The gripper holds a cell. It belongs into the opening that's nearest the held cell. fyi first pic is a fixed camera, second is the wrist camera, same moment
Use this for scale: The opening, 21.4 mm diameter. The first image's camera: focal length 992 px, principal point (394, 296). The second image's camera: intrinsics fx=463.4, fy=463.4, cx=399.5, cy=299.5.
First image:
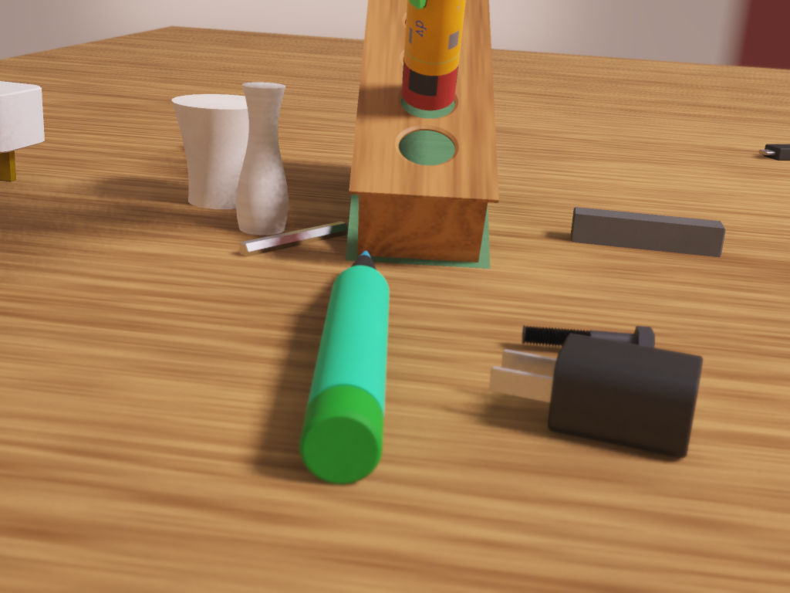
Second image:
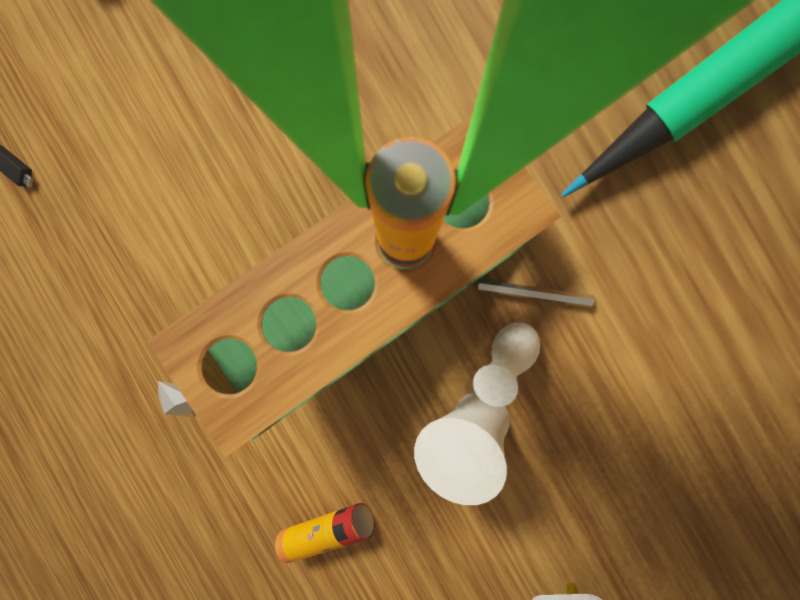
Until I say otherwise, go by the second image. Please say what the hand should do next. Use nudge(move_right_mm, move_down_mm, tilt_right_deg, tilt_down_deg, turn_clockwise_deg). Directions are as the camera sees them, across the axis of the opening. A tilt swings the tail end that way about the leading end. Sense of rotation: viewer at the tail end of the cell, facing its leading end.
nudge(-0.1, 0.0, 0, 0, 0)
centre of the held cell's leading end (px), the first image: (428, 94)
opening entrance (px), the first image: (427, 100)
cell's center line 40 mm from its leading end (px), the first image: (436, 4)
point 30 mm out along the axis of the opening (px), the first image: (433, 34)
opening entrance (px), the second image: (405, 241)
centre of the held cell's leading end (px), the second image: (406, 240)
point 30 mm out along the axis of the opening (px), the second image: (406, 223)
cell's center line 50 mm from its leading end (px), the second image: (408, 204)
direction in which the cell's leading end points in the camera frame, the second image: [0.00, 0.07, 1.00]
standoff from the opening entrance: 2.7 mm
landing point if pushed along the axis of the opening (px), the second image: (405, 241)
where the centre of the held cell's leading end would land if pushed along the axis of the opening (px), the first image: (427, 100)
